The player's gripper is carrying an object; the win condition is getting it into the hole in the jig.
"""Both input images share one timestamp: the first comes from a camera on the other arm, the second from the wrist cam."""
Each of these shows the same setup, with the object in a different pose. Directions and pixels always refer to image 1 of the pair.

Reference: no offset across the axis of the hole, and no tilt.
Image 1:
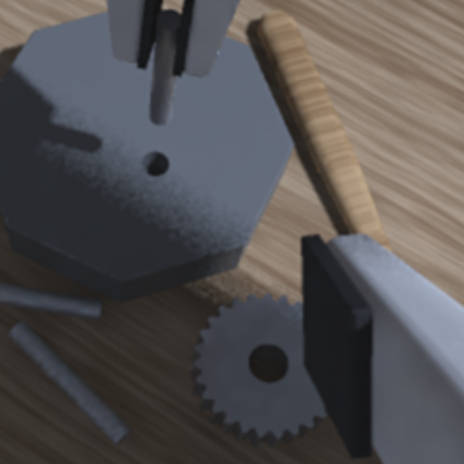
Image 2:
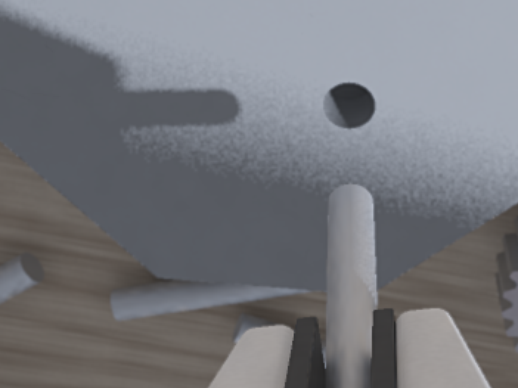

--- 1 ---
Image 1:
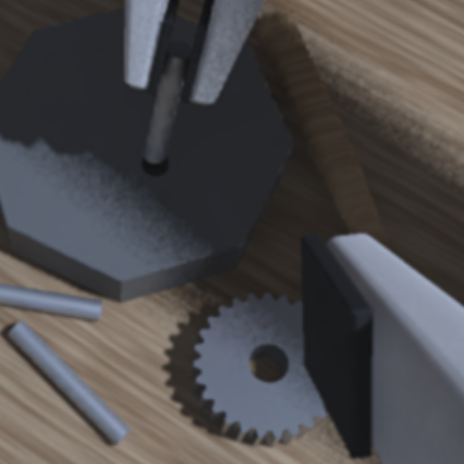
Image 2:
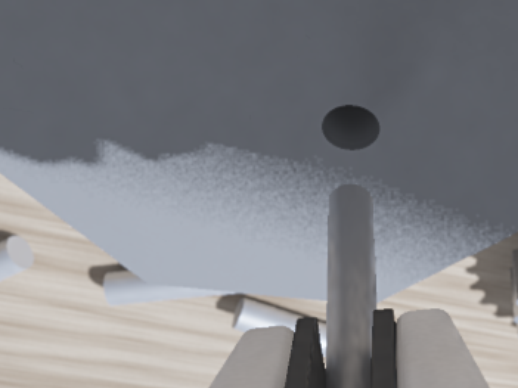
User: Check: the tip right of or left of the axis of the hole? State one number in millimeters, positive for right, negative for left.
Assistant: -0.5
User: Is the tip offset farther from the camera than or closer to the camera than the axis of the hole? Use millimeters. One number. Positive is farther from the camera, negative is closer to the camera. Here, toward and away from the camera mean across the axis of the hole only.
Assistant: -3.2
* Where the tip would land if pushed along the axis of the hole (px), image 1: x=152, y=174
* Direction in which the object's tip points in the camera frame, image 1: [-0.11, 0.54, 0.83]
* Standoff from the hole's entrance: 11.2 mm

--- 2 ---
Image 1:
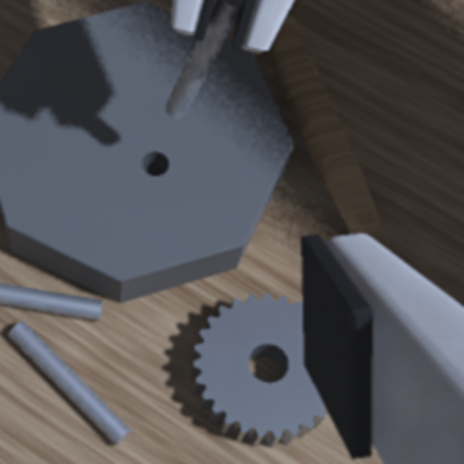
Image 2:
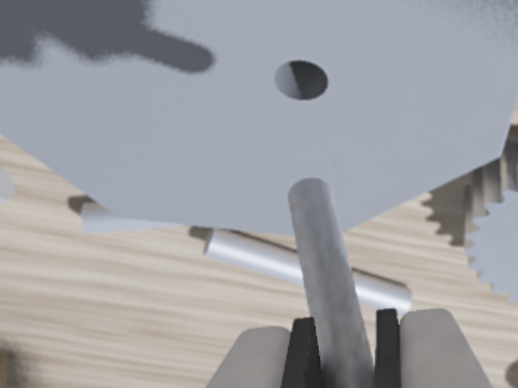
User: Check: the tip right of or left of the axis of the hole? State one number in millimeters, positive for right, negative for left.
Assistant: +3.7
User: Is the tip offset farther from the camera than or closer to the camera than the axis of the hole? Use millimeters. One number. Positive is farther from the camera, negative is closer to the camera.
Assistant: +2.6
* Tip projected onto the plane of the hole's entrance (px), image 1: x=169, y=156
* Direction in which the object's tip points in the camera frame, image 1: [-0.26, 0.52, 0.81]
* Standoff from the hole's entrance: 25.4 mm
